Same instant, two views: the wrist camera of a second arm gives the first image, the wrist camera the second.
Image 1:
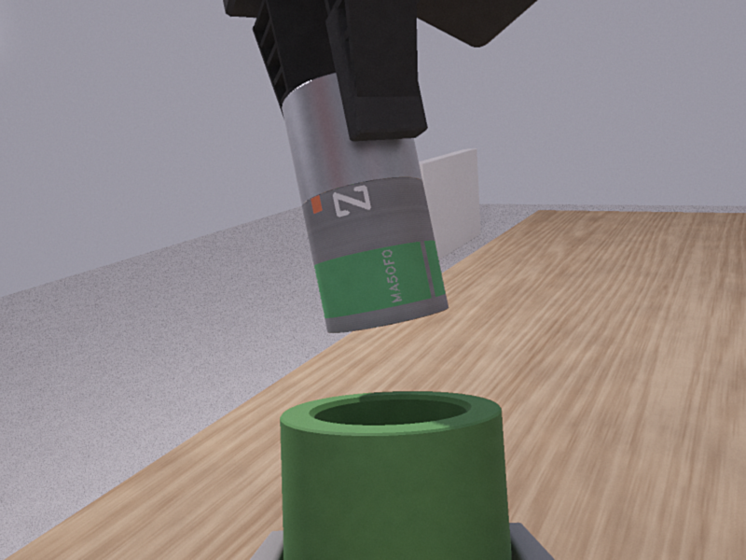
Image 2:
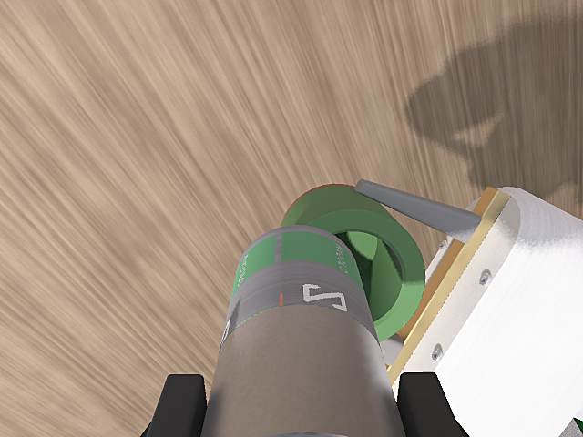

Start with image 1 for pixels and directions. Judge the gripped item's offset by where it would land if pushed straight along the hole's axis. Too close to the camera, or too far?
Too far.

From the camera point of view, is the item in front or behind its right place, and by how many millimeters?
Behind, 19.9 mm

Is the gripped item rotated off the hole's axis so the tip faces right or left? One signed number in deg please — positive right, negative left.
9

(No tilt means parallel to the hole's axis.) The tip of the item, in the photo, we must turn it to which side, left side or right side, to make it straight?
left

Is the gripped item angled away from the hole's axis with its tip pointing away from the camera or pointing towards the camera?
away

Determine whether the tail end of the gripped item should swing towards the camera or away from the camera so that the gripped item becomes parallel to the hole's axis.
away

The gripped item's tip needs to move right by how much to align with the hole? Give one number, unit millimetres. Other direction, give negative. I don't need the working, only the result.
-0.6

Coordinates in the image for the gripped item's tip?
[388, 320]

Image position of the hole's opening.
[389, 407]

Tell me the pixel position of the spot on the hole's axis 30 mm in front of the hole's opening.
[383, 273]

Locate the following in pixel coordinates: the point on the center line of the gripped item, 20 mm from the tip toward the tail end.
[373, 247]

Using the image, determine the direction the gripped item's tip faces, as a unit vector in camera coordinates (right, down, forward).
[0.20, 0.98, -0.01]

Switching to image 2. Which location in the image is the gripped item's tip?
[297, 279]

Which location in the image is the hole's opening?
[350, 282]

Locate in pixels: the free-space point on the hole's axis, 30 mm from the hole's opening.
[368, 330]

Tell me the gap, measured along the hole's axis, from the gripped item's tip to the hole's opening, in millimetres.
19.2

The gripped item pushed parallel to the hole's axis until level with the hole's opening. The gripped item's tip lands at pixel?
[296, 255]

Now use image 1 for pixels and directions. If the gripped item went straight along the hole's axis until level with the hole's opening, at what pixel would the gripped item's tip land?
[391, 393]

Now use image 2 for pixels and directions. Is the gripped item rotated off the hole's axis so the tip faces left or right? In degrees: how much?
2 deg right

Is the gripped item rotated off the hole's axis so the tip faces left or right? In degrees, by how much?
2 deg right
